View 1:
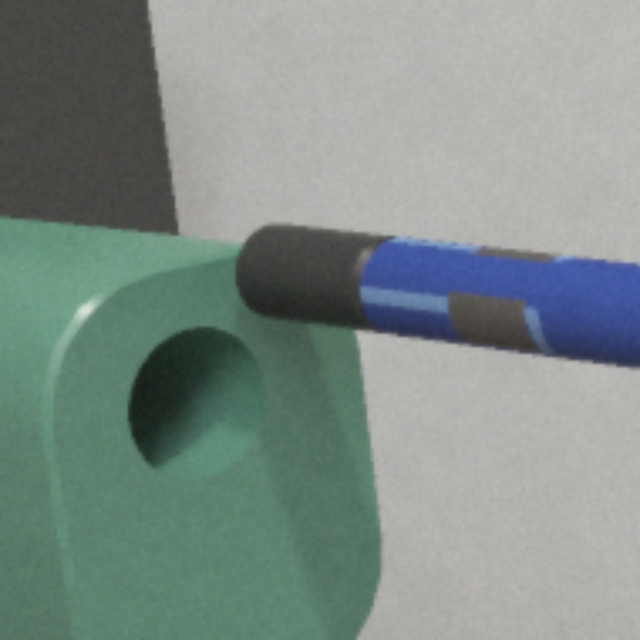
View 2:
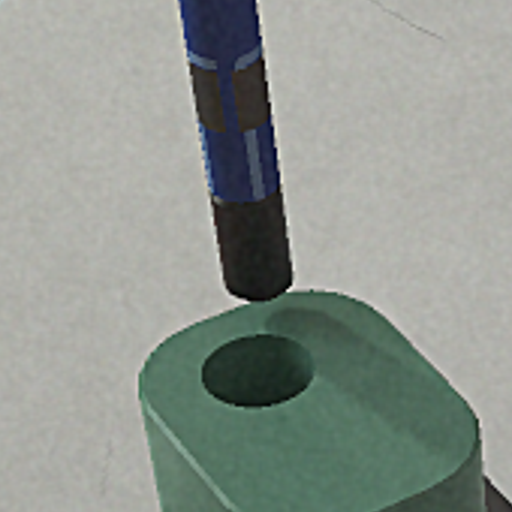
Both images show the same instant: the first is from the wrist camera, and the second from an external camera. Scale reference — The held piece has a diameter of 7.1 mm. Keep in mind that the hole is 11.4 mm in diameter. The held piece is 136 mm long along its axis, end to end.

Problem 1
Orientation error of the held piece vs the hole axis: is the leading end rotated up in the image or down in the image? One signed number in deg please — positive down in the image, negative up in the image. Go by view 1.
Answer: -1
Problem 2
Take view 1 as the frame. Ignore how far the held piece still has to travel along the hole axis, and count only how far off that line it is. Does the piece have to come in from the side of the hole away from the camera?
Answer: Yes
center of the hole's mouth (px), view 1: (198, 403)
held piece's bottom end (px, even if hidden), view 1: (267, 269)
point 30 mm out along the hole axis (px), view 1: (504, 449)
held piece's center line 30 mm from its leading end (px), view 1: (574, 308)
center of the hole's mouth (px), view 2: (258, 370)
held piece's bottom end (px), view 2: (259, 286)
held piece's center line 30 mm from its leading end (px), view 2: (223, 41)
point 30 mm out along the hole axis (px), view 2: (221, 125)
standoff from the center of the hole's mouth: 2 mm
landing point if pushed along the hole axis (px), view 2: (262, 304)
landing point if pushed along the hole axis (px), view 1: (245, 267)
